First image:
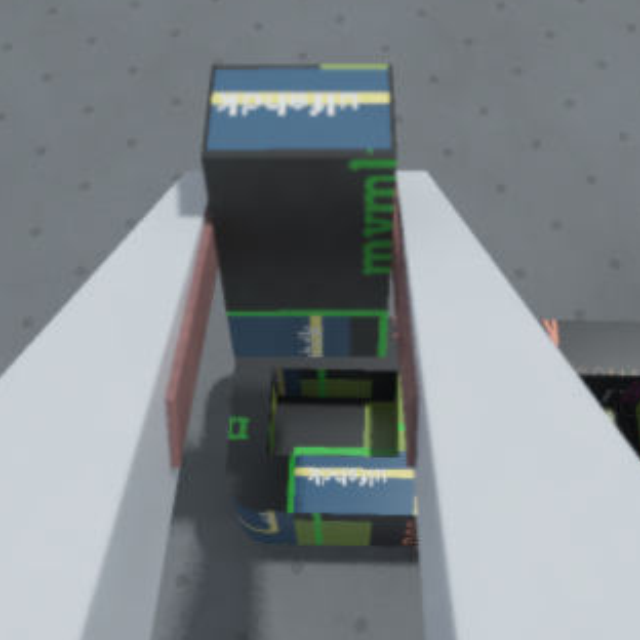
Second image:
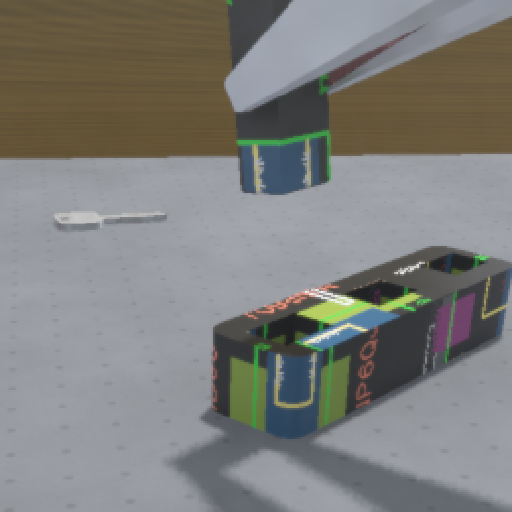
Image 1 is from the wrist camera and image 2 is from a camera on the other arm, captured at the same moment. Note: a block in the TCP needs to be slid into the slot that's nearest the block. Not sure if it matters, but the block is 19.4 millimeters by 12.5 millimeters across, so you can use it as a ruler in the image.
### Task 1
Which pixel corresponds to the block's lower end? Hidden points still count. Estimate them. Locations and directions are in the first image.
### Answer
(310, 315)
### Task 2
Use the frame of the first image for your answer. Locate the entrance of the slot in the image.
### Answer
(334, 411)
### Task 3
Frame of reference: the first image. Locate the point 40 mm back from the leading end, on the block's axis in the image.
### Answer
(301, 122)
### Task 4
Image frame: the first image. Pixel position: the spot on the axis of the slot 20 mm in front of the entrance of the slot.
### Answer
(333, 367)
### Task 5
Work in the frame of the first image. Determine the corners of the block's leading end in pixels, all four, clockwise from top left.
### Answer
(244, 278), (378, 277), (380, 354), (239, 355)
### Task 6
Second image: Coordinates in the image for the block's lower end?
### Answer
(286, 187)
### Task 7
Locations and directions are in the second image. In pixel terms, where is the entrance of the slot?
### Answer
(290, 328)
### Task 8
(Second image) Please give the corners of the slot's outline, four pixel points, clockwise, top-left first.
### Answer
(245, 331), (294, 312), (335, 325), (286, 345)
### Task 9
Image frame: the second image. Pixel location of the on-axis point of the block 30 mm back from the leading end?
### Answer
(279, 51)
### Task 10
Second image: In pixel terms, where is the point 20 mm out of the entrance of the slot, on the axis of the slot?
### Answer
(294, 252)
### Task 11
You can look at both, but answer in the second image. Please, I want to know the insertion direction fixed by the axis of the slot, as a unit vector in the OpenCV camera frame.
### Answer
[-0.03, 0.86, 0.51]
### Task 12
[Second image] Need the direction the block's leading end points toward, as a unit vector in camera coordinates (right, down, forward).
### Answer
[0.07, 0.89, 0.45]
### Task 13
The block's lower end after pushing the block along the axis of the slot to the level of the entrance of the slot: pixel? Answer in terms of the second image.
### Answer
(280, 329)
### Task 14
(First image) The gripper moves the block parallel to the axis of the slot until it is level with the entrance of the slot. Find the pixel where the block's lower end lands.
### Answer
(316, 403)
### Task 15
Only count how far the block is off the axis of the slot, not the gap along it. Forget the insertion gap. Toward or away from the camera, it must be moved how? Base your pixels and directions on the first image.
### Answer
Toward the camera
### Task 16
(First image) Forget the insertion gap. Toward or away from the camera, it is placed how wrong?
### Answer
Too far away from the camera
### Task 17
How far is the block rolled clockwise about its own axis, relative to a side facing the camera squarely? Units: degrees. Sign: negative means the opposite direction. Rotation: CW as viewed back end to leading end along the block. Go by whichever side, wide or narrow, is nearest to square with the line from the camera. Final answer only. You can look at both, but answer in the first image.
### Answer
+4
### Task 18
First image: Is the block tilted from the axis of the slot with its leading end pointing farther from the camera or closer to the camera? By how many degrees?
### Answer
closer, 7°
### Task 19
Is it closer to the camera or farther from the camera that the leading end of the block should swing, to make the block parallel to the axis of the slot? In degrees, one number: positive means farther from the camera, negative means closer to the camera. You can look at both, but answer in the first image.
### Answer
+7
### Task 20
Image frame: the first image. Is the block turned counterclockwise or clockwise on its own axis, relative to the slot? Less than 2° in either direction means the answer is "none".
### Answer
none
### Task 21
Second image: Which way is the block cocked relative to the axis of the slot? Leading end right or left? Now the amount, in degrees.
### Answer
right, 6°
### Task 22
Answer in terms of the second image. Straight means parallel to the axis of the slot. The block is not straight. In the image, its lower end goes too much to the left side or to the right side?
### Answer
right
